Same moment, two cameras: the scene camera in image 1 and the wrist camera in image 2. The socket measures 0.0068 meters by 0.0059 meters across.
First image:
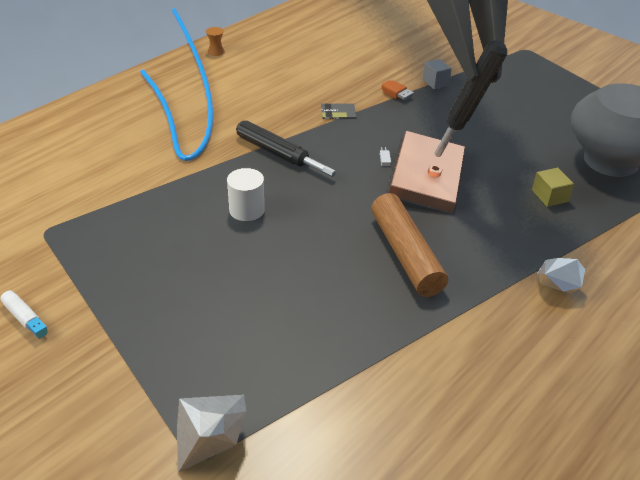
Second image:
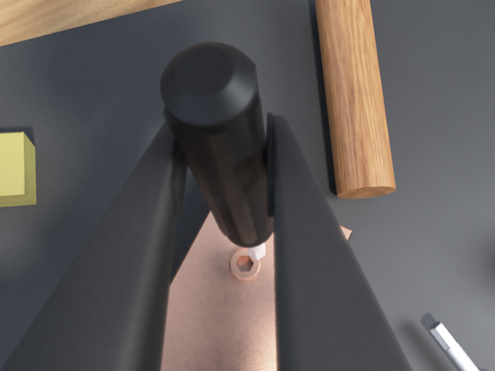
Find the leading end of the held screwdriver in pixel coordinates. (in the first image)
(437, 155)
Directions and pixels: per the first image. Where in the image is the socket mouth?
(435, 168)
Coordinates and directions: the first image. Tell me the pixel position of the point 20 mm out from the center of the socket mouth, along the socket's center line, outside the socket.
(442, 149)
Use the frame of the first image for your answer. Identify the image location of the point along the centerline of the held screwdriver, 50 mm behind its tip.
(464, 107)
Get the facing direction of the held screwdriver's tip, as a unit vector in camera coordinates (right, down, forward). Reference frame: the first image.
[-0.31, 0.66, 0.68]
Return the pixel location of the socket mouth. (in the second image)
(244, 263)
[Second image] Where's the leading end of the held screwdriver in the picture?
(257, 251)
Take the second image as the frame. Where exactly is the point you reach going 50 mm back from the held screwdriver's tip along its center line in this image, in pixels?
(243, 203)
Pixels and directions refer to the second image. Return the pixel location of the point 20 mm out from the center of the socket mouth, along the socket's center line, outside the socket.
(247, 255)
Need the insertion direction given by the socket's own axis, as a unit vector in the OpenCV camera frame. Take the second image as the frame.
[-0.05, 0.29, 0.95]
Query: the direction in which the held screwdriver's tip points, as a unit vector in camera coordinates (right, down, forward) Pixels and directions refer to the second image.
[0.09, 0.37, 0.93]
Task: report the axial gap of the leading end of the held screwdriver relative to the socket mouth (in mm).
16 mm
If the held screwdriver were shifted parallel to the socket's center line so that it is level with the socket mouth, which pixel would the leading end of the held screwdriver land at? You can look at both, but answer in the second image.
(254, 258)
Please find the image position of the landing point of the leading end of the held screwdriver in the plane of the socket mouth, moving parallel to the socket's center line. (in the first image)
(432, 169)
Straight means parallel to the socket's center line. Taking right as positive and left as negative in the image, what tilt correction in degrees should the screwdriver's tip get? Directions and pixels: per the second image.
-8°
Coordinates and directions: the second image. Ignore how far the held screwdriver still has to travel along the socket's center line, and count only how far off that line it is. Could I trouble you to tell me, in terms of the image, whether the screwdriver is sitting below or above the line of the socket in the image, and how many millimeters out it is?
Above, 2 mm
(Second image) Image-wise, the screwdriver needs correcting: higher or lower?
Lower
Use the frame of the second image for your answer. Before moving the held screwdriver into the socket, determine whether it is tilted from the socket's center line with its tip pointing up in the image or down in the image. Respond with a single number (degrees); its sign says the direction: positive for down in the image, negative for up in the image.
+5
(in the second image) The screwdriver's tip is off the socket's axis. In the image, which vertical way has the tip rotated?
Down
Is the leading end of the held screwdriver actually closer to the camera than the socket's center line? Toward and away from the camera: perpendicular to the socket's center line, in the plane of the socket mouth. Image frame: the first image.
yes
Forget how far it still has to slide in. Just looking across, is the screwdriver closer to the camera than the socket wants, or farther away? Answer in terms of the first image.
closer
